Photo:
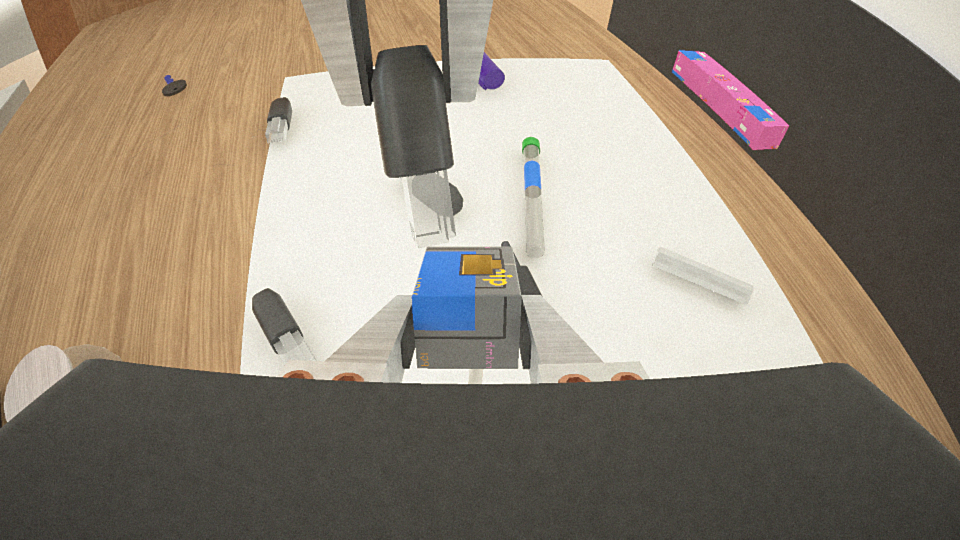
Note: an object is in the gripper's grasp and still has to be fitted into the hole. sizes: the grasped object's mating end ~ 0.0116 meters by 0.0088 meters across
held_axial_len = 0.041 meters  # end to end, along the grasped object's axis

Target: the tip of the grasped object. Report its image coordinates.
[429, 239]
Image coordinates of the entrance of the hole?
[477, 264]
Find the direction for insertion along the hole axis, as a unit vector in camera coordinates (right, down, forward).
[0.00, 0.92, 0.39]
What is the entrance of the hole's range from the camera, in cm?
11.4 cm
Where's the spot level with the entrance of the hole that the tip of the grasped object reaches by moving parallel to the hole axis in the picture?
[431, 280]
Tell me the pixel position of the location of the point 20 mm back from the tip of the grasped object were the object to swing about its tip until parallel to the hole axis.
[426, 147]
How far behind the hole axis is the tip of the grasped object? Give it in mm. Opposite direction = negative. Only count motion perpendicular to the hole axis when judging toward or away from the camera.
-9.2
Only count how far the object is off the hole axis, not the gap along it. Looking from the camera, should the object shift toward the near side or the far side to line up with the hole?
Far side
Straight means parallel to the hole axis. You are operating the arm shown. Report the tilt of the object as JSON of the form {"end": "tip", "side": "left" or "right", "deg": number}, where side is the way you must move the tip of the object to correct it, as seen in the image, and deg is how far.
{"end": "tip", "side": "left", "deg": 7}
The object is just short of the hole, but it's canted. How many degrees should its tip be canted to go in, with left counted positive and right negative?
+7°
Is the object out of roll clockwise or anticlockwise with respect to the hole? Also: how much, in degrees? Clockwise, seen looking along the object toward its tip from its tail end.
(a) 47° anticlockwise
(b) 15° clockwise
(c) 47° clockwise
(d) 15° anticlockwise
d
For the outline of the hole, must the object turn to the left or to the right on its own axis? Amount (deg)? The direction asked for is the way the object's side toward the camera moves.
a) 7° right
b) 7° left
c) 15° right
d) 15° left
d
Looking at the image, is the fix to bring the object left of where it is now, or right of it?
The fix is to bring it right.
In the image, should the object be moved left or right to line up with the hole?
Right
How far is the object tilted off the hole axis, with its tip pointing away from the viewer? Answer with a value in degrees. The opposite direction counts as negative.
-4
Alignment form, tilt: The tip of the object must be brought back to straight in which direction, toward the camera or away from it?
The tip must be brought back 4° away from the camera.
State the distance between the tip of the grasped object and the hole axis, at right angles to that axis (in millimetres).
14.3 mm
